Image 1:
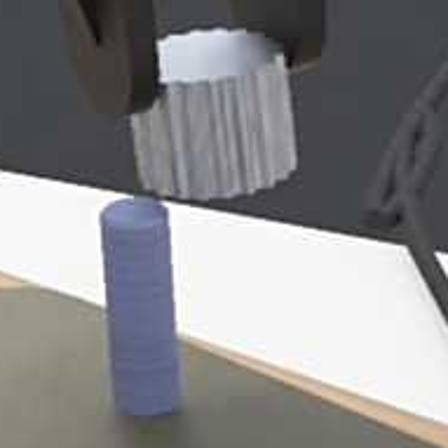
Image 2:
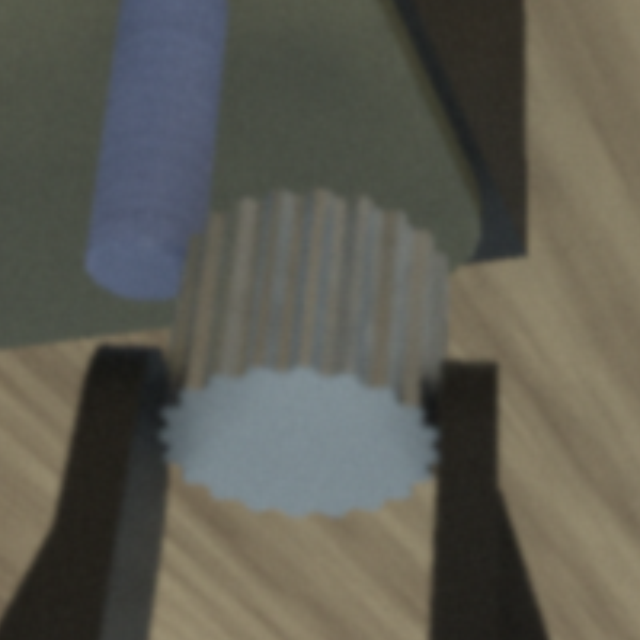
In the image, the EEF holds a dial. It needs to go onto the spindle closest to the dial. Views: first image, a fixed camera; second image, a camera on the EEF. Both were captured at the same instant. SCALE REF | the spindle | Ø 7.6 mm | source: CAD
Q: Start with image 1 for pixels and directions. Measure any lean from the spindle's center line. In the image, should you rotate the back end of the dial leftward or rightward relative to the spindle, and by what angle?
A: Rightward, 3°

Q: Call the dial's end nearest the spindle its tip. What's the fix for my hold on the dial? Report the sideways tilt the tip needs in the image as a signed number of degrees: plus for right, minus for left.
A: -3°

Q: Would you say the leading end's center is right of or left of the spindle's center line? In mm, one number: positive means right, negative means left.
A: +9.3

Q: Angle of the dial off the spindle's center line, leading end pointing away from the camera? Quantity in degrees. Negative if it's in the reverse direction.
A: -4

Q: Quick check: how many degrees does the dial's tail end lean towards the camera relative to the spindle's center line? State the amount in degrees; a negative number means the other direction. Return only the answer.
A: -4

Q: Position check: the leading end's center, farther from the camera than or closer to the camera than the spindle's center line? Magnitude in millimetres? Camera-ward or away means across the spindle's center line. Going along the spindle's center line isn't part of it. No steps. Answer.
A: 7.0 mm farther

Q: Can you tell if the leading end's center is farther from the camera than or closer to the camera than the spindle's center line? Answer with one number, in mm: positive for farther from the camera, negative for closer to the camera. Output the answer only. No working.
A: +7.0

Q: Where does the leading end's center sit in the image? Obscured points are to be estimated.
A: (218, 170)

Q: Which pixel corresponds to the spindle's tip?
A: (133, 209)

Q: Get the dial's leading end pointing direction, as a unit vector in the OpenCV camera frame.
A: [0.07, 0.88, 0.47]

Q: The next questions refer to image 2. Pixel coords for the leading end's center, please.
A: (316, 272)

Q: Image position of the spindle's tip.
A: (143, 273)

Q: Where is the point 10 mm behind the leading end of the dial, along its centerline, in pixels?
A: (303, 403)

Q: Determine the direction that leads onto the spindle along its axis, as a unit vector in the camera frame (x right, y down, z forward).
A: [0.01, -0.83, 0.56]

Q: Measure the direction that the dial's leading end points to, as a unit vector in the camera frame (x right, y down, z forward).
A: [0.03, -0.78, 0.63]

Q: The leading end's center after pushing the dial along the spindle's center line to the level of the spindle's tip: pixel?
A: (317, 260)

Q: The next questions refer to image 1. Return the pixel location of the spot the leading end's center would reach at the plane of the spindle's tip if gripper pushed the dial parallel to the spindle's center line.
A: (218, 178)

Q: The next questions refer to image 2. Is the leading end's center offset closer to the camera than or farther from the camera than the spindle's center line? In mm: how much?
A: 3.4 mm closer

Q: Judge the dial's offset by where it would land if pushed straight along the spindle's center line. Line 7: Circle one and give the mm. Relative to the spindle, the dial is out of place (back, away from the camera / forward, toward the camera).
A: Forward, toward the camera, 3.4 mm

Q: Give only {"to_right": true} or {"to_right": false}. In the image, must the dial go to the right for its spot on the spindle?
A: {"to_right": false}

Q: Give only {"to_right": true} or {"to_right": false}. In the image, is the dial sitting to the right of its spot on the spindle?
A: {"to_right": true}
